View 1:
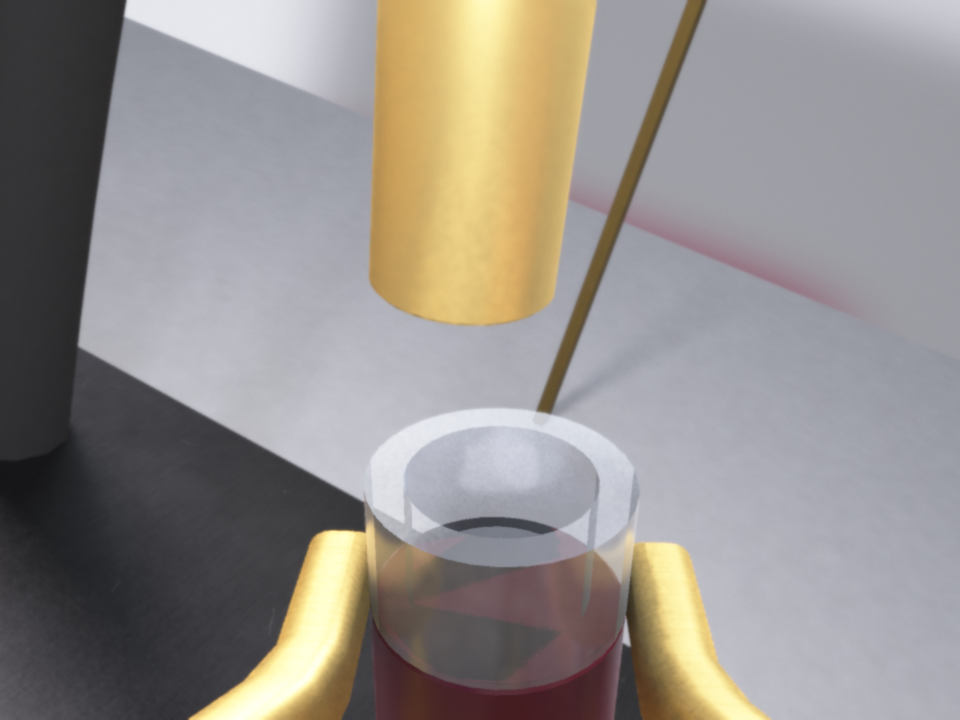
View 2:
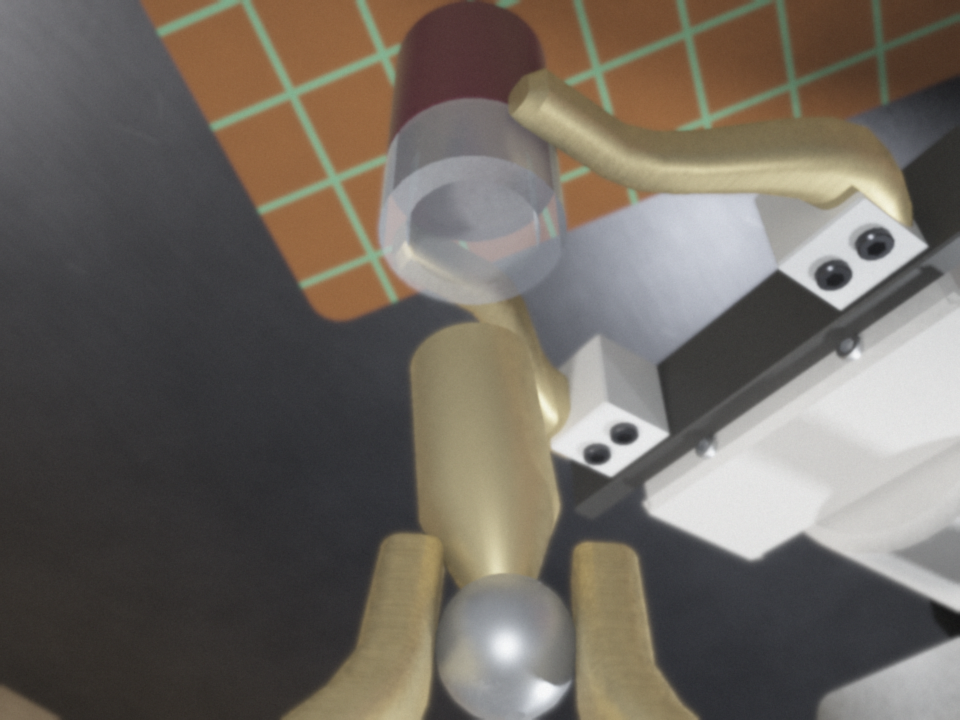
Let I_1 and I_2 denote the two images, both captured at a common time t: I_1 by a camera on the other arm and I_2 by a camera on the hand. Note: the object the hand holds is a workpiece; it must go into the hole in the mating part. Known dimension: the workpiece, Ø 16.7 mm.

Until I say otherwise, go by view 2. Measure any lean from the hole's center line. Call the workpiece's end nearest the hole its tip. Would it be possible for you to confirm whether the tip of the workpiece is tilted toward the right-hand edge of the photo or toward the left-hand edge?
It is tilted toward the left-hand edge.

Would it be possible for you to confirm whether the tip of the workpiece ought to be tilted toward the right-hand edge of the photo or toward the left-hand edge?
It ought to be tilted toward the right-hand edge.

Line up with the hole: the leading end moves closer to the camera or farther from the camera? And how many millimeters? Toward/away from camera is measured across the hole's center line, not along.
Closer, 4.7 mm

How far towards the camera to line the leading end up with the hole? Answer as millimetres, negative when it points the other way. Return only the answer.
4.7

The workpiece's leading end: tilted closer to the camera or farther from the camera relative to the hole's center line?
Farther

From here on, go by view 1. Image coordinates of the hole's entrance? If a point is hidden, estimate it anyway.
[501, 476]

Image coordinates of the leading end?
[461, 285]

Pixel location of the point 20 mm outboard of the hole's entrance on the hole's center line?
[506, 299]

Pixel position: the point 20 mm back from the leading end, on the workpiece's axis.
[482, 56]

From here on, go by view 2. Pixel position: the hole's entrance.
[473, 235]

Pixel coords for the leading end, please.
[471, 365]

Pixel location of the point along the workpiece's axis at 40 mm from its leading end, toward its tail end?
[504, 629]

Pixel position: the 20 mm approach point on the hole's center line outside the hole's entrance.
[474, 328]

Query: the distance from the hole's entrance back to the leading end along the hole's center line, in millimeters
22.3 mm

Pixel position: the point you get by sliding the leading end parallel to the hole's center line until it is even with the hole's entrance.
[470, 259]

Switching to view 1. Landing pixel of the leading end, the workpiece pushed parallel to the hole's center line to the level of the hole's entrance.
[460, 489]

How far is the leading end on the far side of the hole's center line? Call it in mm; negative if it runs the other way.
-2.3

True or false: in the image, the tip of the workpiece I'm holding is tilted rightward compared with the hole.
False

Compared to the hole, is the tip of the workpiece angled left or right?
Left.
